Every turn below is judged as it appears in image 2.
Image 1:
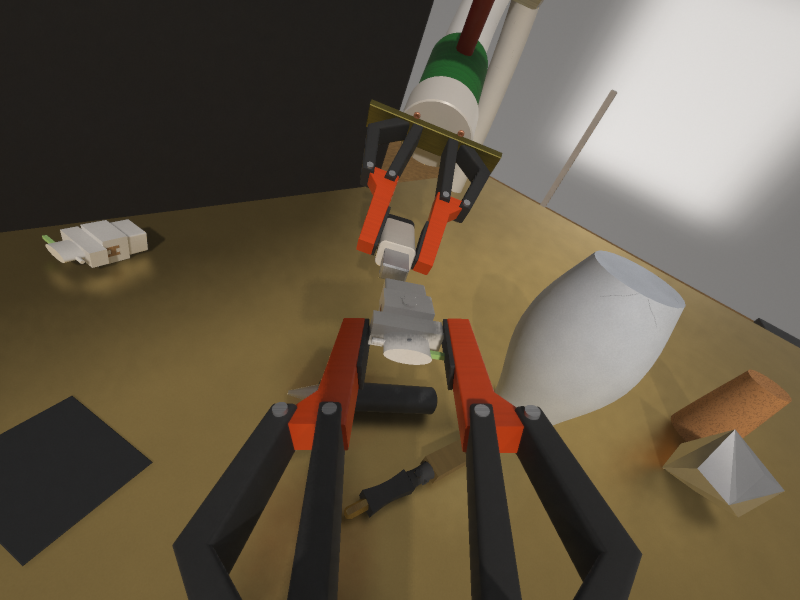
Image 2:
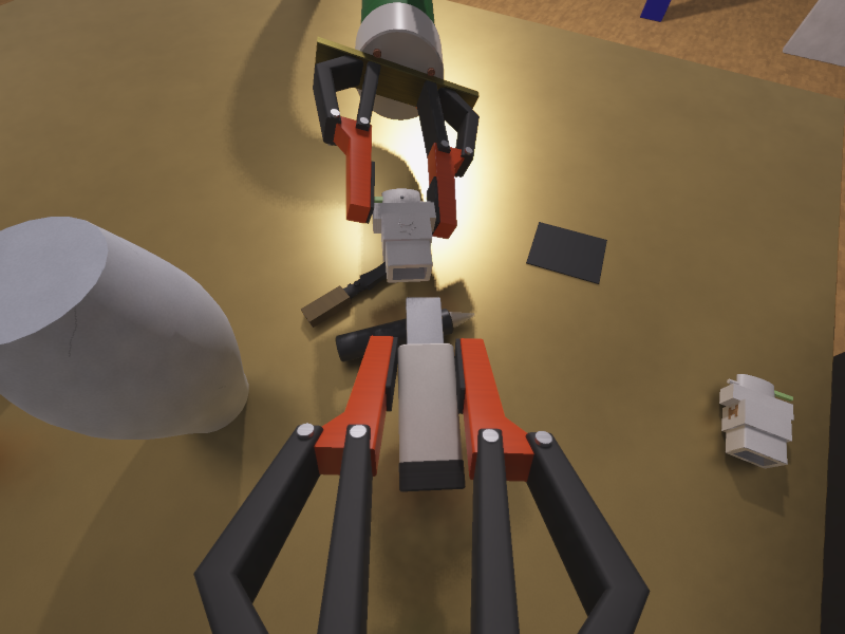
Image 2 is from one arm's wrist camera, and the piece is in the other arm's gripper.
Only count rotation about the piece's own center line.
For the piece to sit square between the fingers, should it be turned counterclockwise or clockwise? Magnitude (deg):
Clockwise, 14°
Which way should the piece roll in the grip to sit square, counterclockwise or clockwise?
Clockwise
